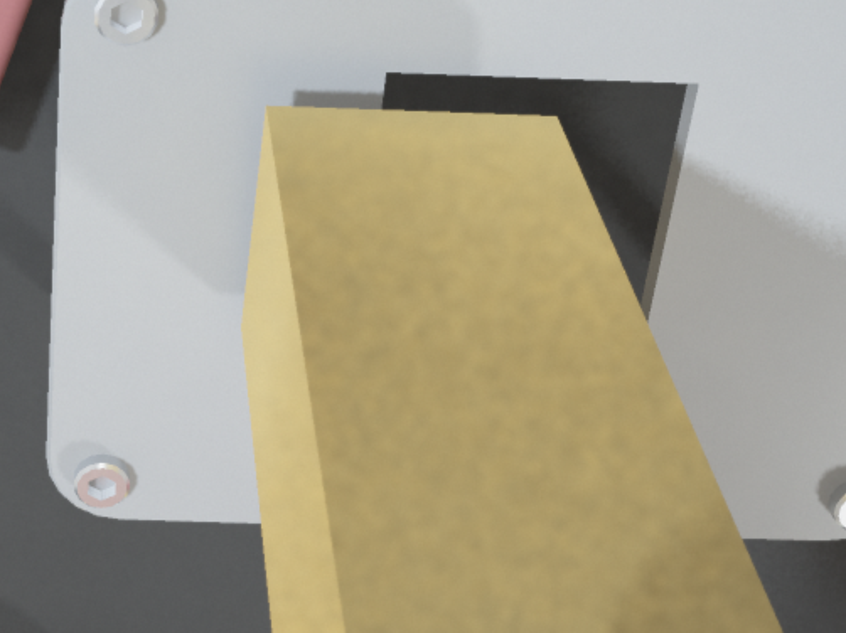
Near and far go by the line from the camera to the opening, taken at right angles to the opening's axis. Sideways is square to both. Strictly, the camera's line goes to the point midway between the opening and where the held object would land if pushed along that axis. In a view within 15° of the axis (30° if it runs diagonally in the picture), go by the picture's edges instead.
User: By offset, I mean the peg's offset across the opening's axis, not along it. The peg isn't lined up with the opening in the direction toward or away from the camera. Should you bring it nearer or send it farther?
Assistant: Farther

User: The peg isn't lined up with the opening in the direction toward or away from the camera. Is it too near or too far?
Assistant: Too near

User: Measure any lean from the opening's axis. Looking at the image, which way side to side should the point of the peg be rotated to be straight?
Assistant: Left

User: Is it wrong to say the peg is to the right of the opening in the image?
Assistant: Yes

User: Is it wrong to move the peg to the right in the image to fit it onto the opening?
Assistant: No

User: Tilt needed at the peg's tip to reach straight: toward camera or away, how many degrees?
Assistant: Away, 7°

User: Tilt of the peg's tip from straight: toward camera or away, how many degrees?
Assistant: Toward, 7°
